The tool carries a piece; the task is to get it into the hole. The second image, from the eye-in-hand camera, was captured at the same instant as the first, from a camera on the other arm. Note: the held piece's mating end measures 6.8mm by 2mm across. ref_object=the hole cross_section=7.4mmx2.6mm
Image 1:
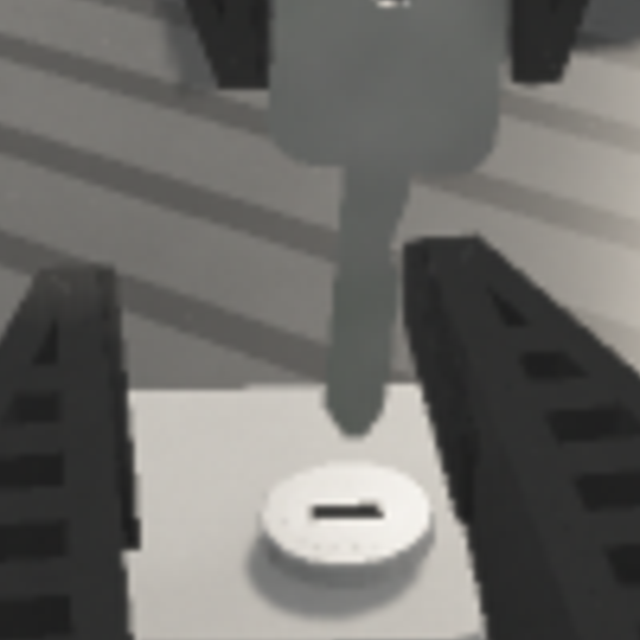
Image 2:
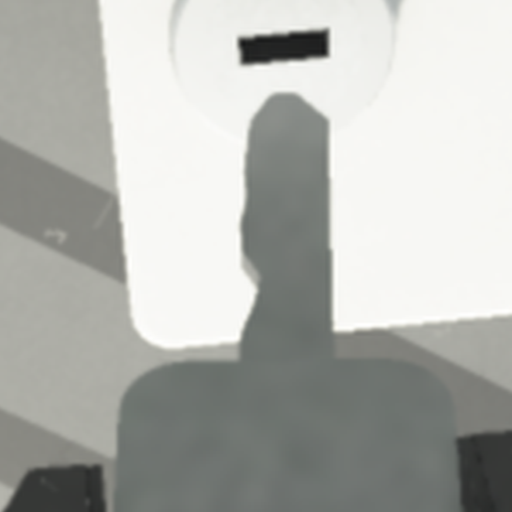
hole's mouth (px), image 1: (346, 512)
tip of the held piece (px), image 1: (354, 435)
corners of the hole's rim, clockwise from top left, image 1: (311, 505), (382, 503), (382, 518), (311, 520)
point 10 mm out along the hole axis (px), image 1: (344, 433)
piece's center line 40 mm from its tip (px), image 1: (388, 48)
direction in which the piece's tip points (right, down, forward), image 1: [-0.07, 0.96, 0.26]
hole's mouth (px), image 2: (284, 47)
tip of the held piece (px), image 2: (284, 102)
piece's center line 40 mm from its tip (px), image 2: (286, 508)
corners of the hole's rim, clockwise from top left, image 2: (237, 36), (329, 27), (330, 58), (239, 66)
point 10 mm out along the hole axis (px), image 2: (297, 98)
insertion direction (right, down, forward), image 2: [-0.08, -0.56, 0.82]
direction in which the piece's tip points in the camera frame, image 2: [0.01, -0.79, 0.61]
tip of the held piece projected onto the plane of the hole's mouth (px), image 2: (272, 54)
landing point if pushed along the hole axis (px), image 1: (356, 508)
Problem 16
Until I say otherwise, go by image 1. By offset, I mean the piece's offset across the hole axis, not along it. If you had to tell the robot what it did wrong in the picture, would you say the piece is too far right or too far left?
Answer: I'd say it's too far right.
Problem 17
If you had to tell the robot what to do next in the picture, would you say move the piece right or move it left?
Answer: I'd say move it left.
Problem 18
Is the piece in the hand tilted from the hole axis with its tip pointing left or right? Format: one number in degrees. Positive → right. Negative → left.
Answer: -7
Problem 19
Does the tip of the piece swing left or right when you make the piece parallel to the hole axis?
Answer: right
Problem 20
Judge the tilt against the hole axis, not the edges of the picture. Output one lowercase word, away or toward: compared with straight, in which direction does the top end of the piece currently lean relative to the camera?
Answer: away
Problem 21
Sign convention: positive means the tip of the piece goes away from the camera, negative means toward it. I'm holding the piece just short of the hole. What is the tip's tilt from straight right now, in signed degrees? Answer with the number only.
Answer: -17
